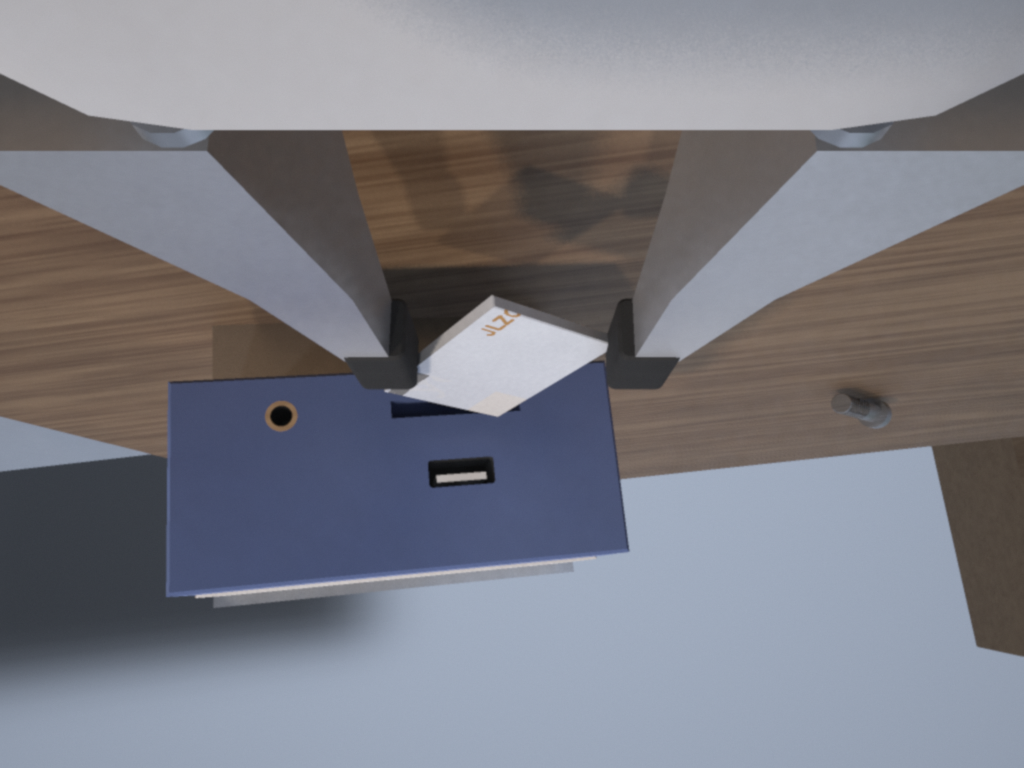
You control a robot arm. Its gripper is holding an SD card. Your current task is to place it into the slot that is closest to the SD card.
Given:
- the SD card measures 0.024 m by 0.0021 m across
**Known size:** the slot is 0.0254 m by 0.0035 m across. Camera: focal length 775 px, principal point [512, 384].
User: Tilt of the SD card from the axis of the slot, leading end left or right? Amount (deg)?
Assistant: Left, 27.6°

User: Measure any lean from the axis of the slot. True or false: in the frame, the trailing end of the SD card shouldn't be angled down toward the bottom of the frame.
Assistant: False

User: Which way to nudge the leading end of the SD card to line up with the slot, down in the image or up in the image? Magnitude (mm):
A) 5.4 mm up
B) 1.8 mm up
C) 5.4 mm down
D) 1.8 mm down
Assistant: B

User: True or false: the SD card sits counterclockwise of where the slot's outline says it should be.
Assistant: False.

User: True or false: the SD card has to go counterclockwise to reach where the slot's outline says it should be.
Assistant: True.
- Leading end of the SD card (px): [443, 399]
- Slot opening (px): [456, 405]
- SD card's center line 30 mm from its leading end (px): [549, 327]
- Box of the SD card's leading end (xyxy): [383, 380, 497, 417]
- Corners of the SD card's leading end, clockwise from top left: [383, 380], [496, 406], [497, 417], [383, 392]
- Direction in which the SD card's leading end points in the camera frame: [-0.60, 0.38, 0.70]

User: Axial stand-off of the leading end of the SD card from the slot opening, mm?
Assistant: Can't tell exactly when looking along the axis: roughly 6 to 22 mm. A side view would help.
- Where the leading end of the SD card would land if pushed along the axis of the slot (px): [437, 414]
